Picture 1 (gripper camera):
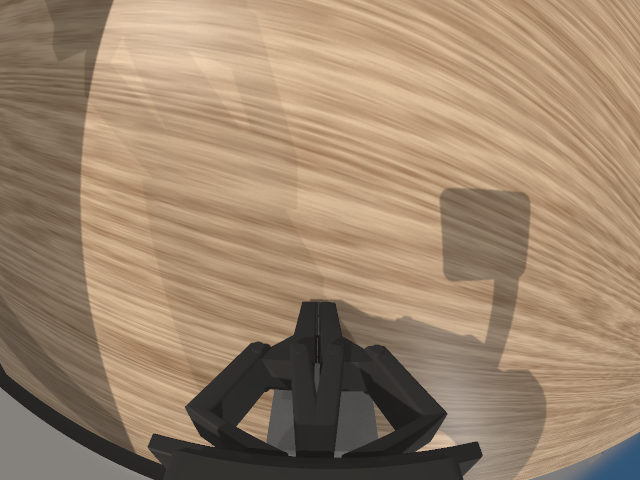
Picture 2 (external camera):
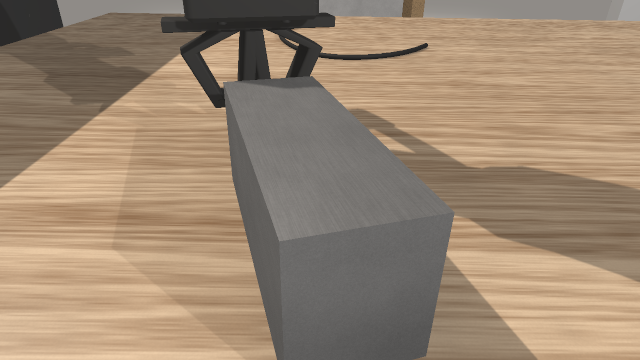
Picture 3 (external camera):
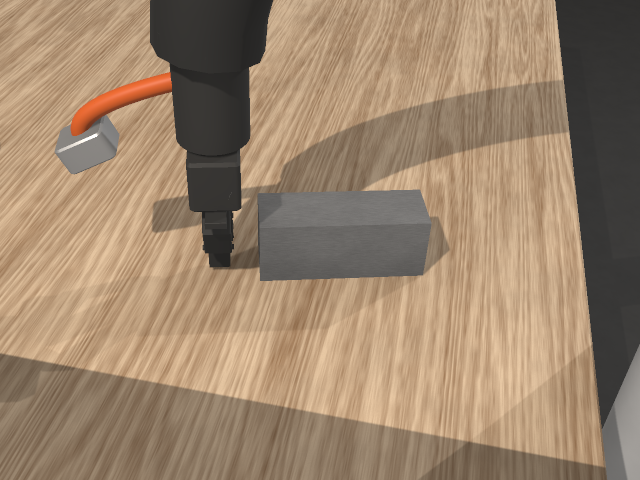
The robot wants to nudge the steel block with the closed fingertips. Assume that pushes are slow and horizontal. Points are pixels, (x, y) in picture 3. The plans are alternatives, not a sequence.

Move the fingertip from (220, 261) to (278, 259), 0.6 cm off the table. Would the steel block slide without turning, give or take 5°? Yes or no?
Yes

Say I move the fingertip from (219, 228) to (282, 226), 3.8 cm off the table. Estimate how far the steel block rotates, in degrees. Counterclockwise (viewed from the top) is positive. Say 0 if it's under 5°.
0

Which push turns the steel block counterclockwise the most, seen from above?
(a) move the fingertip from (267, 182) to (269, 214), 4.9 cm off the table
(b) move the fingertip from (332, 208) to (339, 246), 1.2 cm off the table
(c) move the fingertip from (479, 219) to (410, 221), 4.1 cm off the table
(a)
